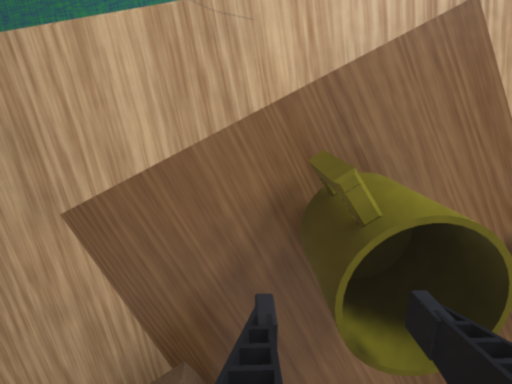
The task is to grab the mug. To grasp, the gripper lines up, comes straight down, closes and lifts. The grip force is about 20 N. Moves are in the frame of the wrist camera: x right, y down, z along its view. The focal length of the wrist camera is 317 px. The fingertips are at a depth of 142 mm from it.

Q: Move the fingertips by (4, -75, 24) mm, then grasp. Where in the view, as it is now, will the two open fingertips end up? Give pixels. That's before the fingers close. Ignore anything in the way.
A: (277, 150) and (392, 150)

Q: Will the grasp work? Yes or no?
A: No
